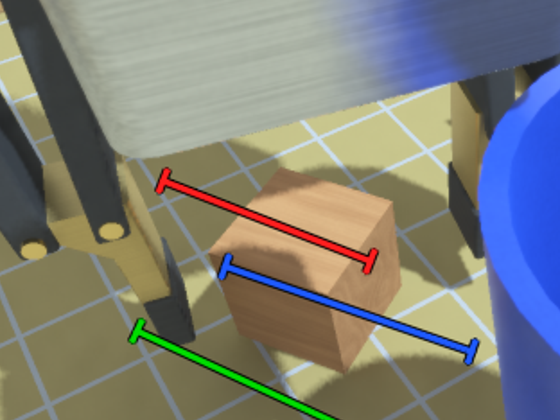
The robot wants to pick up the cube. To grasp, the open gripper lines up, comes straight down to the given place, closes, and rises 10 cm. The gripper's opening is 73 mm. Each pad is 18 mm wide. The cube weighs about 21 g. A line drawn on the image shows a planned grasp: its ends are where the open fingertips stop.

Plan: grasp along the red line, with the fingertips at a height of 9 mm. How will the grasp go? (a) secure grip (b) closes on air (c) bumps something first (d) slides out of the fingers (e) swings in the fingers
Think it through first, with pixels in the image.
Open fingertips: (163, 180) and (370, 261)
Way in: a finger hits the cube at (343, 228).
Answer: c
